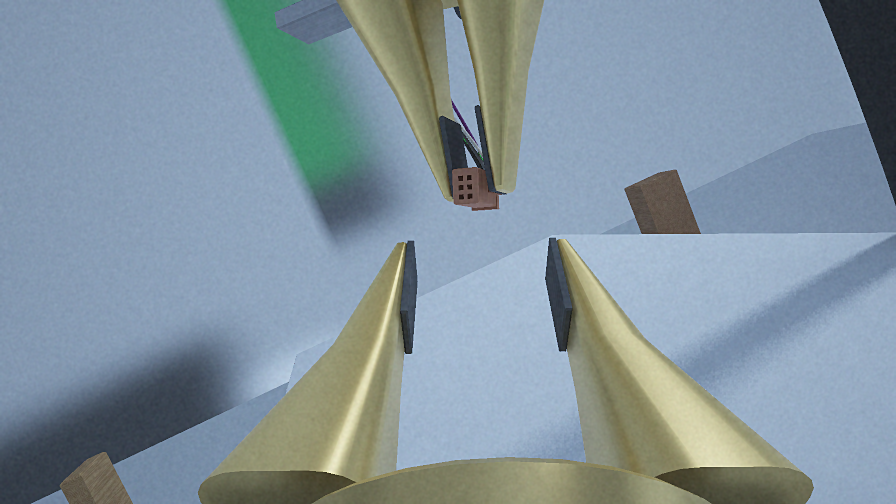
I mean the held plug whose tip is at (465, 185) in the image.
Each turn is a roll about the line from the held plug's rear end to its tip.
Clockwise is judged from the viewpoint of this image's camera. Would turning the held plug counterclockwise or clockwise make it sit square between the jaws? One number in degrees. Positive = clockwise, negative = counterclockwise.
-8

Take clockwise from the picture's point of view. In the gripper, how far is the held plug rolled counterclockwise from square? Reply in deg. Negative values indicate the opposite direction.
-8

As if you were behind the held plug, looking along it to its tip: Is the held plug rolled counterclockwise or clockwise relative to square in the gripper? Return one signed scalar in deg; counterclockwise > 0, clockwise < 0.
8
